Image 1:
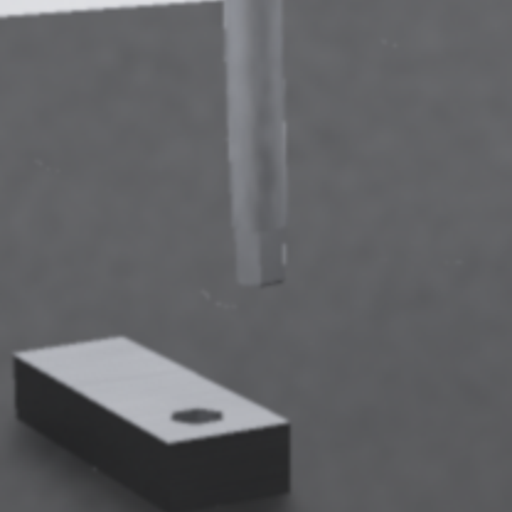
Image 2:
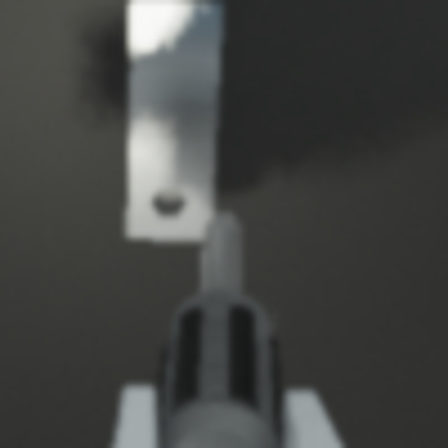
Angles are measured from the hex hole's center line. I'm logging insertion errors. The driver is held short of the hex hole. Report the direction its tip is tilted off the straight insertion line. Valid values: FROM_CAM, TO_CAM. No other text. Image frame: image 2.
TO_CAM
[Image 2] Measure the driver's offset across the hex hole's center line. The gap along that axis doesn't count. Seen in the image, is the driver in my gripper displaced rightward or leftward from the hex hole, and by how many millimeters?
Rightward, 13.9 mm
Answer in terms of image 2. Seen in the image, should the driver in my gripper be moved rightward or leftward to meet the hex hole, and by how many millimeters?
Leftward, 13.9 mm
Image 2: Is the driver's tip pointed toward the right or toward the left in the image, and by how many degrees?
Toward the right, 4°
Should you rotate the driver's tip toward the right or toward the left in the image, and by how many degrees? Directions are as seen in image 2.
Toward the left, 4°
